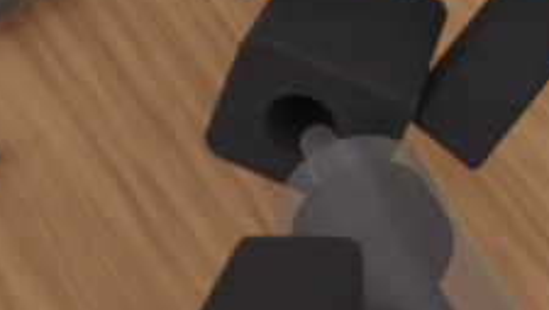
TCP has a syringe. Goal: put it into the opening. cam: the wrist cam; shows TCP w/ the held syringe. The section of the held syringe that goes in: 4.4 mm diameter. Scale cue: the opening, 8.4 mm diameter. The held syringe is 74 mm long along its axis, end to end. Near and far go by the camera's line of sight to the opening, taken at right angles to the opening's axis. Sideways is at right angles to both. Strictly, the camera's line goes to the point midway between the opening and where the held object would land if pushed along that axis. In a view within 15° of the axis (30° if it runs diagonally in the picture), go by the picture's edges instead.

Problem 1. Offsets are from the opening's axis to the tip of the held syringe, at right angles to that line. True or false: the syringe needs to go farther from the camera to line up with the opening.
True

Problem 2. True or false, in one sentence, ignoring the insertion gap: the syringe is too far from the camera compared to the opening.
False, it is not too far from the camera.

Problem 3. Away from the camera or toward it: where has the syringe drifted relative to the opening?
Toward it

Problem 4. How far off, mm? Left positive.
-2 mm

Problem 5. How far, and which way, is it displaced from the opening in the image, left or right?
2 mm right

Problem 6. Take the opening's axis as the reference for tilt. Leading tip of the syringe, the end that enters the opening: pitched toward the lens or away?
Away

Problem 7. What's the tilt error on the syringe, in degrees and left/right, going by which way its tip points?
28° left

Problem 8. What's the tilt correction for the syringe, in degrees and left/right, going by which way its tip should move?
28° right

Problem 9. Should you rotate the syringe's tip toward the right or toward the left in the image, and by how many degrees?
Toward the right, 28°
